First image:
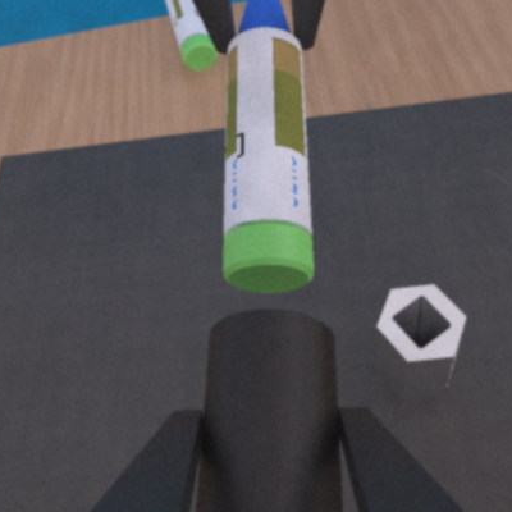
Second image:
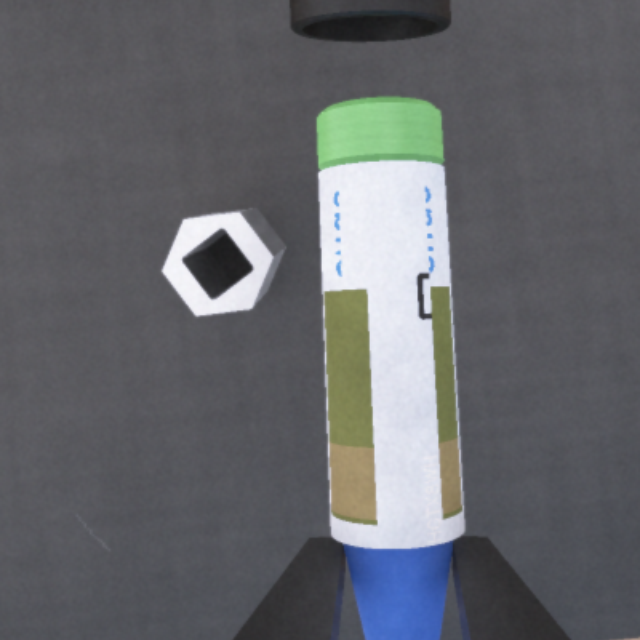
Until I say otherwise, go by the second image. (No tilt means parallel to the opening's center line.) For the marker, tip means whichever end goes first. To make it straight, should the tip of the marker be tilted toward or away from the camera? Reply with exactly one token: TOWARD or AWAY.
TOWARD
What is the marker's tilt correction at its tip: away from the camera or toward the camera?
The tip needs 8° toward the camera.
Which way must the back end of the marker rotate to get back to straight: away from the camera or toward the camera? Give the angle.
Away from the camera, 8°
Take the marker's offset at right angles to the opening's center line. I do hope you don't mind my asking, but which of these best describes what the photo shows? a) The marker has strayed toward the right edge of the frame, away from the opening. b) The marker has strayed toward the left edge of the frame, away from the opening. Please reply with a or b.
a
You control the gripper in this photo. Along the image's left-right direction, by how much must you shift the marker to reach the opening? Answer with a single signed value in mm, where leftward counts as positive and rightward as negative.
+0.8 mm
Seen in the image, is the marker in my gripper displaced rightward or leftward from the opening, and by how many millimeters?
Rightward, 0.8 mm
